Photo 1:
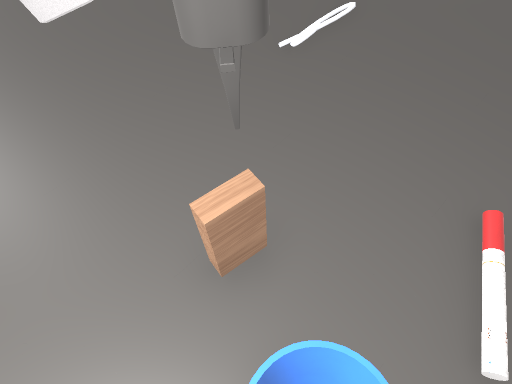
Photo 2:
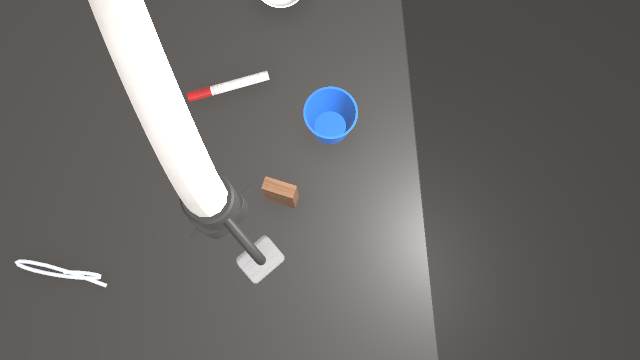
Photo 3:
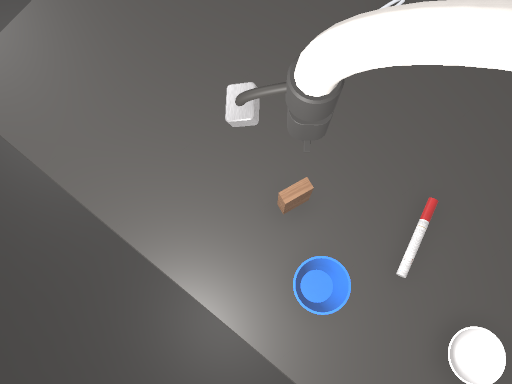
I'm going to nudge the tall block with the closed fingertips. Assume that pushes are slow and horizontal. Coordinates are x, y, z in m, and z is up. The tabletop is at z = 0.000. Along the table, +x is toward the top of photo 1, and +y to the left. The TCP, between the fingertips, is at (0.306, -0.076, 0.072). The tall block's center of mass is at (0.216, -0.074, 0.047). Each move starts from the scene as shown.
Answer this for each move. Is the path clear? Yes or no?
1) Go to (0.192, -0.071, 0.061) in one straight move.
No
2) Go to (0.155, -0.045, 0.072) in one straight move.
No
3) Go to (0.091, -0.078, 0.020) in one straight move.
No
